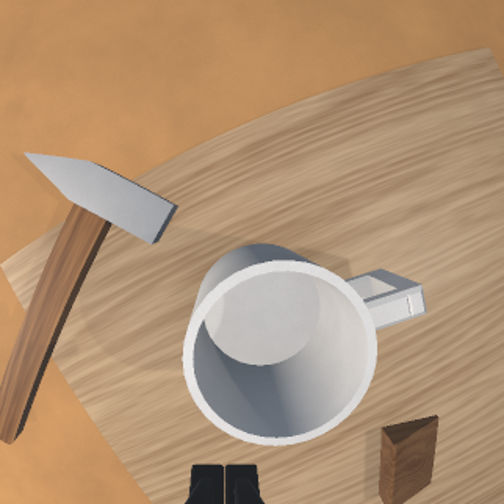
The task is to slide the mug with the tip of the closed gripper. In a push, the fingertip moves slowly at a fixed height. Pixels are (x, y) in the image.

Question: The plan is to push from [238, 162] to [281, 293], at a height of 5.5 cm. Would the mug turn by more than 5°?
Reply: No
